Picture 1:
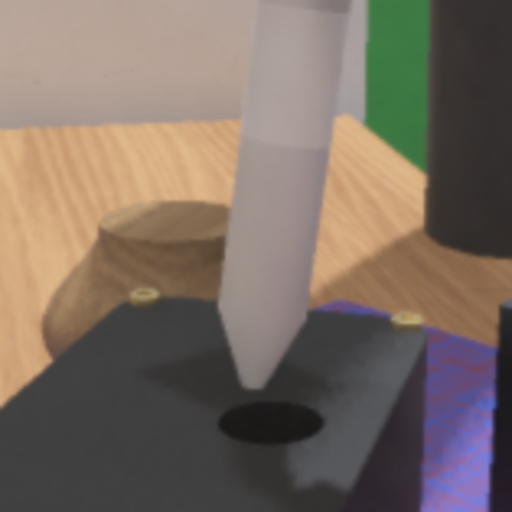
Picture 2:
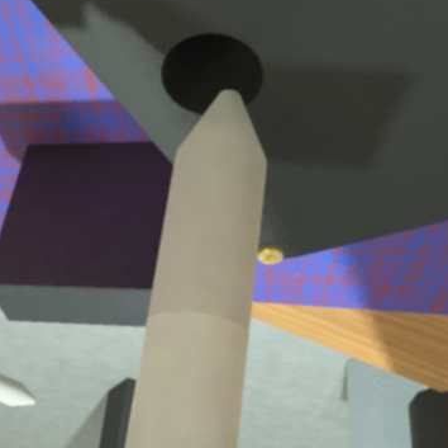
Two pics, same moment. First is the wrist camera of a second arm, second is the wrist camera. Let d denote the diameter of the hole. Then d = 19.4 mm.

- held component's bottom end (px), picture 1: [252, 385]
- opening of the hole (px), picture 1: [271, 422]
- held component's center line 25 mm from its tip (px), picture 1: [270, 252]
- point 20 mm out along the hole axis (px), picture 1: [271, 319]
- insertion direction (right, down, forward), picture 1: [-0.01, 0.94, 0.35]
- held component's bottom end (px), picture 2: [229, 97]
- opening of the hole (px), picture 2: [211, 77]
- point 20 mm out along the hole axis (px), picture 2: [202, 155]
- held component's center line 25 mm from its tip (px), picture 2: [213, 216]
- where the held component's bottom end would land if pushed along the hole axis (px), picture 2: [231, 73]
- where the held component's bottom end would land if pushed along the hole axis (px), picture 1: [252, 417]
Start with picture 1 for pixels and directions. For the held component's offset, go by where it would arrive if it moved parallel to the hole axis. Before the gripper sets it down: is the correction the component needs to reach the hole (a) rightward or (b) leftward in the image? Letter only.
a
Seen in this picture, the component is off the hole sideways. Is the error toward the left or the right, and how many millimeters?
Toward the left, 3.3 mm
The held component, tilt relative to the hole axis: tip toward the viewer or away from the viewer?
toward
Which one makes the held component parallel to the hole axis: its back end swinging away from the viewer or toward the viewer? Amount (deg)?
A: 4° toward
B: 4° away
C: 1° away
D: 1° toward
A
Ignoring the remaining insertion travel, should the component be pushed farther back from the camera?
No.
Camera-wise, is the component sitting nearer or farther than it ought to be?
farther
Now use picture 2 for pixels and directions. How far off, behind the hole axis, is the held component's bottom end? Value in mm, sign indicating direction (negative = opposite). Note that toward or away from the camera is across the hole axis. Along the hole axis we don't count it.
-1.2
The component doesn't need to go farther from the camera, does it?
Yes, it does.
